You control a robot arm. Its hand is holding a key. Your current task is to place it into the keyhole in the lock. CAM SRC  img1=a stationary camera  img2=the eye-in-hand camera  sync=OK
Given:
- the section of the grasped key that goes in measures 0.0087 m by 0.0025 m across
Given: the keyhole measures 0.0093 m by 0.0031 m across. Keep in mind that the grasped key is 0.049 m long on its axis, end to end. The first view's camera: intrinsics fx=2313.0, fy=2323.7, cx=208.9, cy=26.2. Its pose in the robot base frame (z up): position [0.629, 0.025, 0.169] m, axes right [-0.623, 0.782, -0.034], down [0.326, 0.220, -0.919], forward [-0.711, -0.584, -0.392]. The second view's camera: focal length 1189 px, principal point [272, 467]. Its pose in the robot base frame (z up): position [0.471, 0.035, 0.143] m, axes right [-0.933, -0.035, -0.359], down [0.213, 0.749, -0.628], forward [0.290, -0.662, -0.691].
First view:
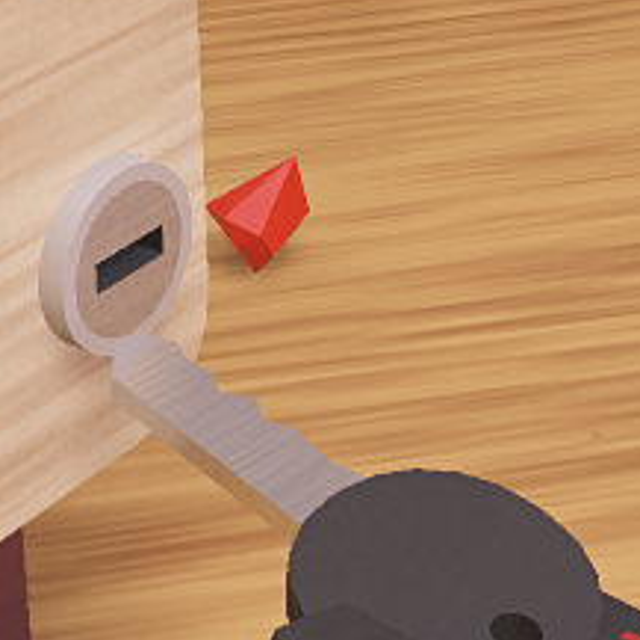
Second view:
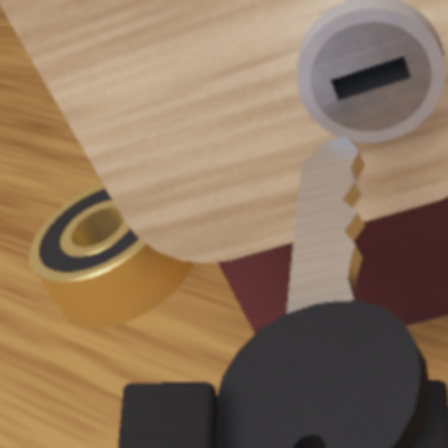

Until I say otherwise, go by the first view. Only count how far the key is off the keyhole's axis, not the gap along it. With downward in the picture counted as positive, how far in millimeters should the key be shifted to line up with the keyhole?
-7 mm
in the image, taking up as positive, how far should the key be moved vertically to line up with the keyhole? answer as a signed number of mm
+7 mm
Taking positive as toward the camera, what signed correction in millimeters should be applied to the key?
-1 mm
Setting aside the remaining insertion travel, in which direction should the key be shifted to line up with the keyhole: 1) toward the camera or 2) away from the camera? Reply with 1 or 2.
2
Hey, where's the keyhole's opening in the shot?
[129, 259]
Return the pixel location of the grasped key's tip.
[125, 348]
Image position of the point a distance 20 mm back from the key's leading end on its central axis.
[286, 473]
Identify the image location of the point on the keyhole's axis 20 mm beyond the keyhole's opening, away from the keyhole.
[309, 325]
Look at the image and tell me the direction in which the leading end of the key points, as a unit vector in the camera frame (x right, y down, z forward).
[-0.69, -0.43, 0.59]
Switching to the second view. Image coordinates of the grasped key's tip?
[339, 145]
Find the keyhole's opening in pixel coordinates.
[370, 78]
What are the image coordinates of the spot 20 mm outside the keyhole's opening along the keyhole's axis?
[374, 174]
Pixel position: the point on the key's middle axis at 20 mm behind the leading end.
[329, 274]
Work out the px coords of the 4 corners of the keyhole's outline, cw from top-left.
[330, 79], [404, 55], [411, 77], [338, 100]
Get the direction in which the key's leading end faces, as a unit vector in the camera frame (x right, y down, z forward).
[0.09, -0.88, 0.48]
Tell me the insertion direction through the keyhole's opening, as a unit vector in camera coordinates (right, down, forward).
[0.03, -0.75, 0.66]
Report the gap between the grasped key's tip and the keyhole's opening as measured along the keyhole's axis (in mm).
4
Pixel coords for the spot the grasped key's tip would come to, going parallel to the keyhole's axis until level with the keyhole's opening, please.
[339, 126]
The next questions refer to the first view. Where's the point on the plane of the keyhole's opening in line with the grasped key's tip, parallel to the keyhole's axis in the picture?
[90, 335]
